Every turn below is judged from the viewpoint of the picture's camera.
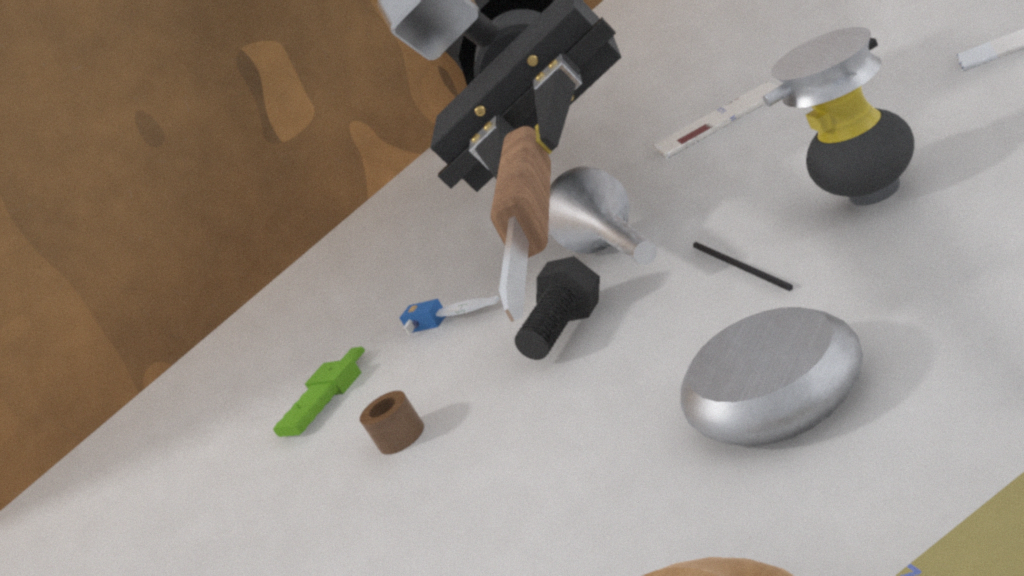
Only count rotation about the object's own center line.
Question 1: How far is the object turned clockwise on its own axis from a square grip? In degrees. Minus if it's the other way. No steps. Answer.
17
